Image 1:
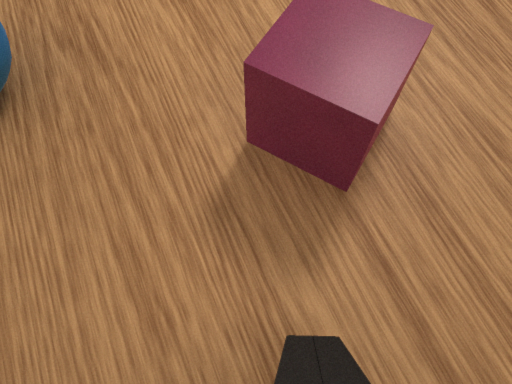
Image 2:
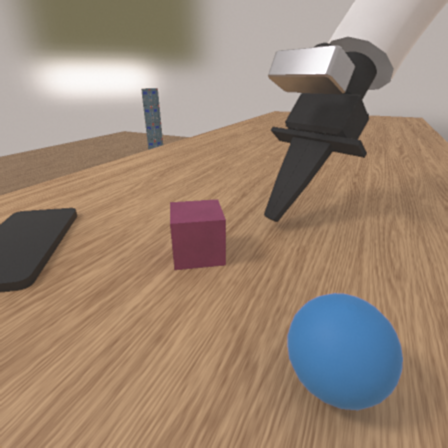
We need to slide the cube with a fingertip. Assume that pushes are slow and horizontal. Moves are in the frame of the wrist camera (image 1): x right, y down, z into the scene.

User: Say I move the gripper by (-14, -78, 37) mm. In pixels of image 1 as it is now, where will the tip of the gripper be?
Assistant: (262, 111)

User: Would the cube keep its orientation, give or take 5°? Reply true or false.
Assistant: false
